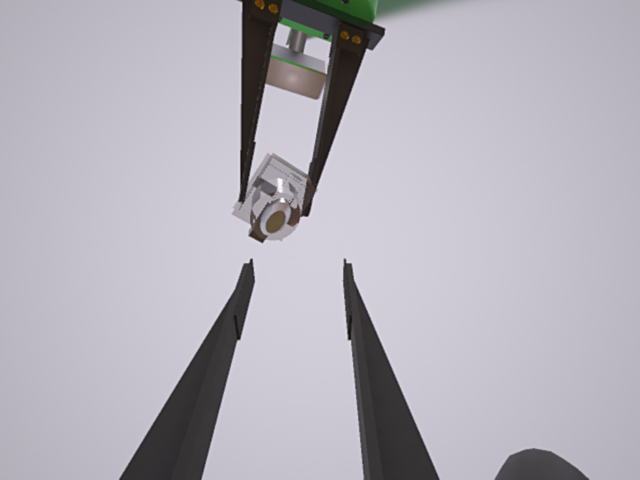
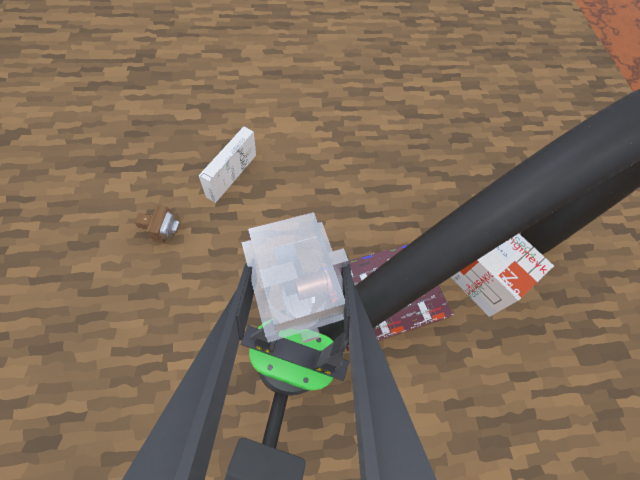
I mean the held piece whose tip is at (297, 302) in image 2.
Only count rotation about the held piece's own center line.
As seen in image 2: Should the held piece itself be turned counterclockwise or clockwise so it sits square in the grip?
Clockwise

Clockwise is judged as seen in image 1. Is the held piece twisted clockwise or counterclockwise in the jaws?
Clockwise

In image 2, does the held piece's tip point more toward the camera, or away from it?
Away

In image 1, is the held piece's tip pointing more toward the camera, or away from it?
Toward

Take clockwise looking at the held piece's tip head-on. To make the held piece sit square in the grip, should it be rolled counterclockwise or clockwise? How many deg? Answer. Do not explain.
18° counterclockwise
